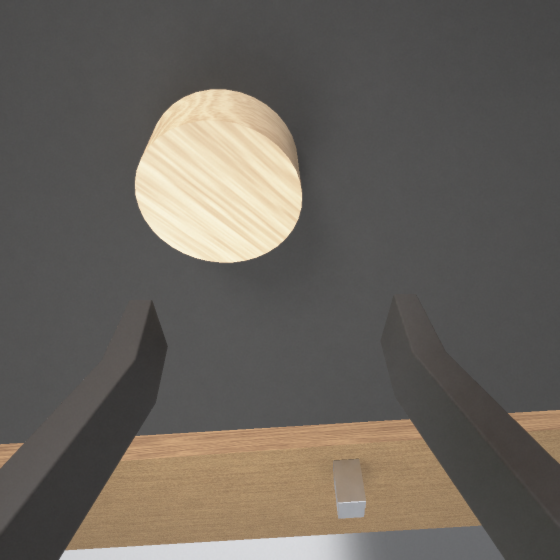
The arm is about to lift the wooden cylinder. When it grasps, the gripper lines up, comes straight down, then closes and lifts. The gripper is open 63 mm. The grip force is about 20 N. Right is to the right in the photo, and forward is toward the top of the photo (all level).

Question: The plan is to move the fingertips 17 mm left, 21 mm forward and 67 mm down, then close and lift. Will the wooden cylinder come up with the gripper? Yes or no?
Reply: Yes

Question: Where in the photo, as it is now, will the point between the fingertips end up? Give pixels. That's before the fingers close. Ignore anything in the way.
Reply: (222, 140)

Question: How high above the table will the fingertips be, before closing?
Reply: 11 mm

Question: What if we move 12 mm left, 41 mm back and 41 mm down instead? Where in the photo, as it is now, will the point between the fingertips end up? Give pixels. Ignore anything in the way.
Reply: (245, 308)

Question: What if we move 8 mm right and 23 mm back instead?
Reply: (301, 367)

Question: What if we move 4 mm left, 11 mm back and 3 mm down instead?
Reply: (260, 338)

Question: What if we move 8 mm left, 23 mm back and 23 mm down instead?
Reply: (250, 313)

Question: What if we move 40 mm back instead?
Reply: (275, 394)

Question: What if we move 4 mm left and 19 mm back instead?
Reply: (263, 361)
